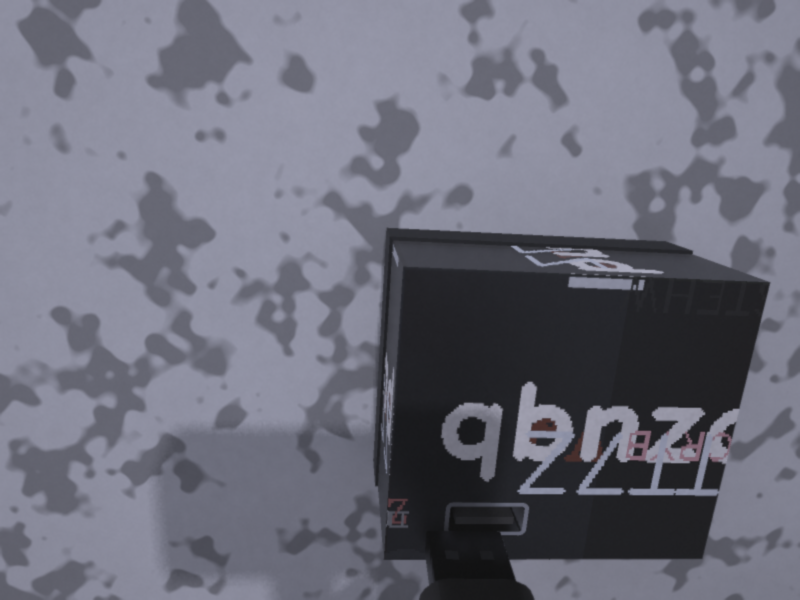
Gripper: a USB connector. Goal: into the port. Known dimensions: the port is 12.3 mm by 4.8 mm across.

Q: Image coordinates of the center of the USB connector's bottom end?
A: (462, 542)
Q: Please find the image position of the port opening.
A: (486, 519)
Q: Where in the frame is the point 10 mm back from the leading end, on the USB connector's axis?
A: (473, 589)
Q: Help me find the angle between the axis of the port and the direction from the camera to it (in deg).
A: 39 degrees
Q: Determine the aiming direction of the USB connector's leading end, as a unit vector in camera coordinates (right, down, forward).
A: [-0.04, -0.27, 0.96]
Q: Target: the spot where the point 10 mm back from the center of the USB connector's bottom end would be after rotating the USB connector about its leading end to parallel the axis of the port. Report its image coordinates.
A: (475, 589)
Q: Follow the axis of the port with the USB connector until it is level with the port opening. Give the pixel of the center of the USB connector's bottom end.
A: (460, 536)
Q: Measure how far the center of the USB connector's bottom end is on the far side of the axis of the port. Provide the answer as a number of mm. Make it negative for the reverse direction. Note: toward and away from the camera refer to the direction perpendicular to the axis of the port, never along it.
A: 1.7
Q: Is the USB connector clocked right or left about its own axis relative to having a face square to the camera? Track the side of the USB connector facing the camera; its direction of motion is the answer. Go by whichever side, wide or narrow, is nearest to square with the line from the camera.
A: right
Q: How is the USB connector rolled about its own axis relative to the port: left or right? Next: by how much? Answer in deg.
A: left, 1 degree
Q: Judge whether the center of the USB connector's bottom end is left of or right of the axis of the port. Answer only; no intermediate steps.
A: left
